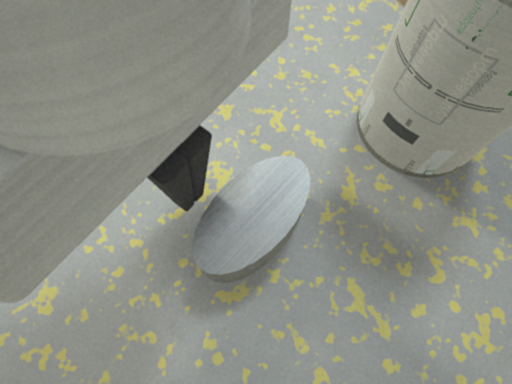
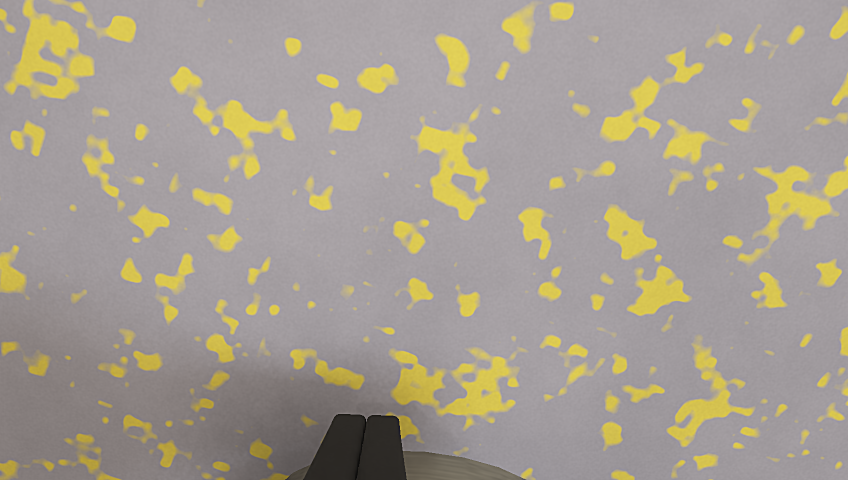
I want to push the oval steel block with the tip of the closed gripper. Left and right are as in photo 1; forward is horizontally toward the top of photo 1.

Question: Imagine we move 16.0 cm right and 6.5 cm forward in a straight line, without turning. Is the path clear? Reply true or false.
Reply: false
